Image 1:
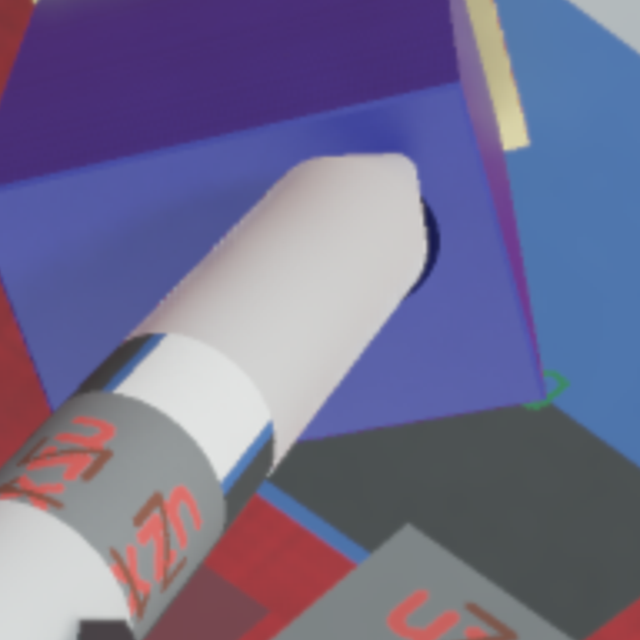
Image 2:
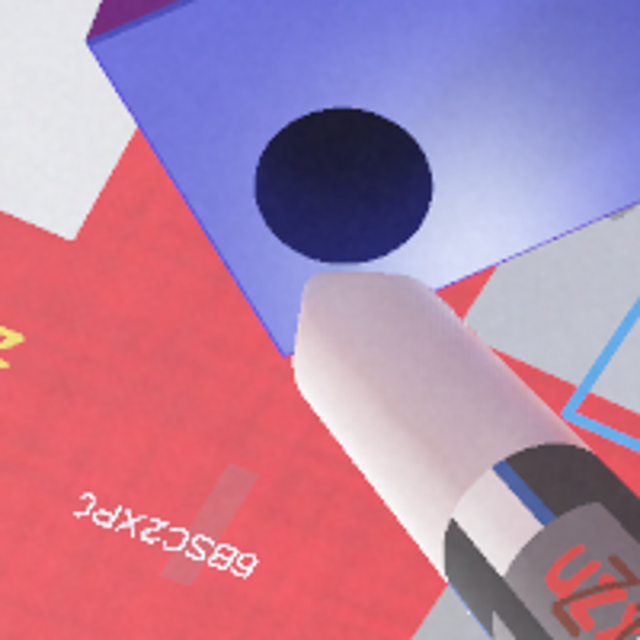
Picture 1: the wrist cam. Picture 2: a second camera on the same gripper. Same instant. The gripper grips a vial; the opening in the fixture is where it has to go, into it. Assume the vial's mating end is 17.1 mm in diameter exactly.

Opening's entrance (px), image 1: (353, 241)
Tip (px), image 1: (397, 171)
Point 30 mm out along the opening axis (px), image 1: (355, 392)
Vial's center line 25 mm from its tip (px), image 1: (309, 273)
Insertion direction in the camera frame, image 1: [0.21, -0.43, 0.88]
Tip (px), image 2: (322, 289)
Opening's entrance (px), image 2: (344, 187)
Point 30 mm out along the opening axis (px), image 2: (338, 320)
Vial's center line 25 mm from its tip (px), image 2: (408, 388)
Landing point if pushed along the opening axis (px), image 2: (322, 278)
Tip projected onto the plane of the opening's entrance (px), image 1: (396, 160)
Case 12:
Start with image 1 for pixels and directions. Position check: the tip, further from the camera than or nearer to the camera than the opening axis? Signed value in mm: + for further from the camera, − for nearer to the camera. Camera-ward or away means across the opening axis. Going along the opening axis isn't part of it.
-10.3
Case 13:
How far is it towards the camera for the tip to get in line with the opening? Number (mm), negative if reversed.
-10.3
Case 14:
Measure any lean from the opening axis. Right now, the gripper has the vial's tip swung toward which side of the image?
Right
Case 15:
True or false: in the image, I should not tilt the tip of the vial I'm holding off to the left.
False
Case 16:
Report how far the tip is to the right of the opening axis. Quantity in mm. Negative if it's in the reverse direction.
5.1
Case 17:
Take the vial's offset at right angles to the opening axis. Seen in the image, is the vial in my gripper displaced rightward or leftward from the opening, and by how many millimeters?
Rightward, 5.1 mm
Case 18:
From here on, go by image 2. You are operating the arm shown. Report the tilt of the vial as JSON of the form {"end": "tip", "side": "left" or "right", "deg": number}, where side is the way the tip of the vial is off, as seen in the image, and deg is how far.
{"end": "tip", "side": "left", "deg": 21}
